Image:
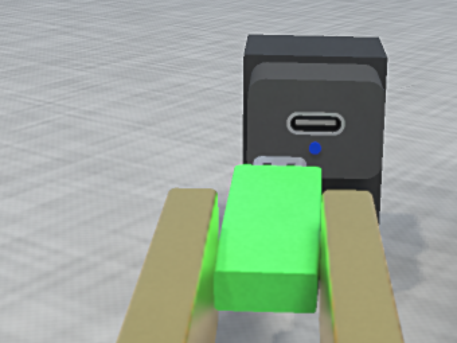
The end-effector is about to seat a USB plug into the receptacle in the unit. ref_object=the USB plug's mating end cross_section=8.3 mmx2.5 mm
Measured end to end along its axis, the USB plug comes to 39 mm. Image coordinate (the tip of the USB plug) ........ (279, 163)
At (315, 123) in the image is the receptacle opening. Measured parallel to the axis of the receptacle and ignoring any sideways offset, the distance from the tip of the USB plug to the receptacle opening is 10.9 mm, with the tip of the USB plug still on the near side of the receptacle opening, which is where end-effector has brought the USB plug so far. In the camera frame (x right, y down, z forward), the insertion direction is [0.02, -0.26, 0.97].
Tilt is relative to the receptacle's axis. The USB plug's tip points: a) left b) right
b
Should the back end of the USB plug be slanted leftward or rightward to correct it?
It should be slanted rightward.
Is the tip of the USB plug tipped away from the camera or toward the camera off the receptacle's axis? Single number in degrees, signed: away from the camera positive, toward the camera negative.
-6
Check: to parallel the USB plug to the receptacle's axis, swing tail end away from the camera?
no
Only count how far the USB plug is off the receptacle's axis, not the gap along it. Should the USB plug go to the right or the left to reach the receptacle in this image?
The right
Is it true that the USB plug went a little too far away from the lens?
Yes
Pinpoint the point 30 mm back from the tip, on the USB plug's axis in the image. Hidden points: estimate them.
(269, 257)
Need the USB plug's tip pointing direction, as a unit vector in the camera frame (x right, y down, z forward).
[0.05, -0.35, 0.93]
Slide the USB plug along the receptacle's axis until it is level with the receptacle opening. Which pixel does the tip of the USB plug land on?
(280, 143)
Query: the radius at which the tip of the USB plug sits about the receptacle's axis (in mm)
6.8 mm
